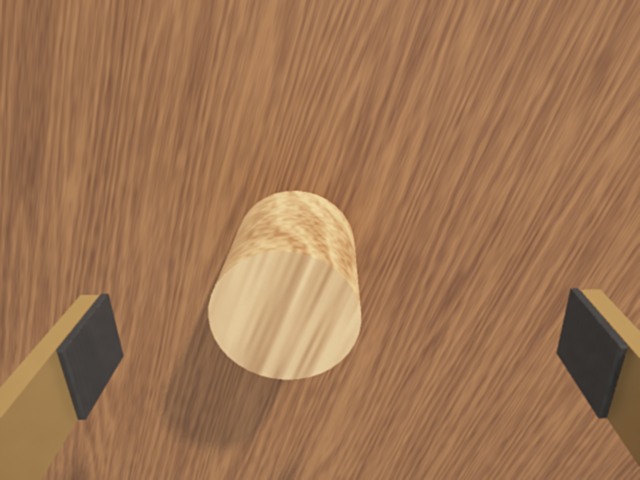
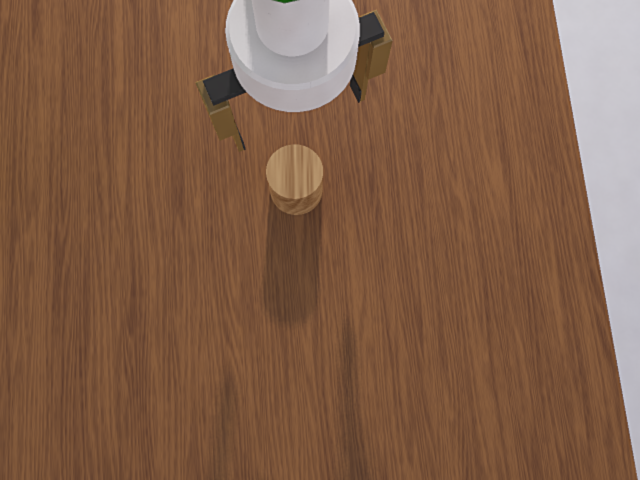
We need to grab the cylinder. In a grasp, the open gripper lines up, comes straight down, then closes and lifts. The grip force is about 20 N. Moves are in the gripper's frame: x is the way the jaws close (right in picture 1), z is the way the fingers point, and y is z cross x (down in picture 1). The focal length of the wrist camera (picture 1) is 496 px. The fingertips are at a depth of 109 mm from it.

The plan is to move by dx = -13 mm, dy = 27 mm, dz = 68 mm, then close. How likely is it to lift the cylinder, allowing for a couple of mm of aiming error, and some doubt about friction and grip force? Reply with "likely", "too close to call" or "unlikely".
likely

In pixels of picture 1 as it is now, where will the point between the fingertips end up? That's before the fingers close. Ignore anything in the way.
(299, 278)

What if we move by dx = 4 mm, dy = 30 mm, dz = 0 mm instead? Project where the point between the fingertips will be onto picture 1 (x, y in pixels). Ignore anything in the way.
(353, 423)
